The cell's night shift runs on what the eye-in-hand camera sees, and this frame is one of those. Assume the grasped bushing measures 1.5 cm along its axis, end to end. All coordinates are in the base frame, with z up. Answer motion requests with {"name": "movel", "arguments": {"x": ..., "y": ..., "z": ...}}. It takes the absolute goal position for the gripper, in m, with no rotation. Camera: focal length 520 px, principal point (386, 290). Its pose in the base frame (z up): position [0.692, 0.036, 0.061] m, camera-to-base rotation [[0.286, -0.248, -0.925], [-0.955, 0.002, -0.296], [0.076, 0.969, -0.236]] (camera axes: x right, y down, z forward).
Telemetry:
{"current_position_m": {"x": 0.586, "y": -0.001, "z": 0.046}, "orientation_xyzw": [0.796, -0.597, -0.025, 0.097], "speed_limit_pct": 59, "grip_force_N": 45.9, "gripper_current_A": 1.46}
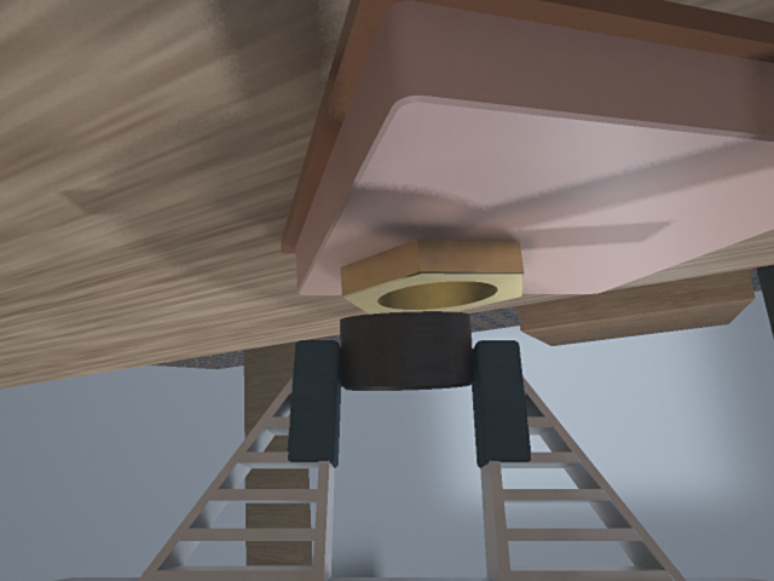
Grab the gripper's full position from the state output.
{"x": 0.586, "y": -0.001, "z": 0.046}
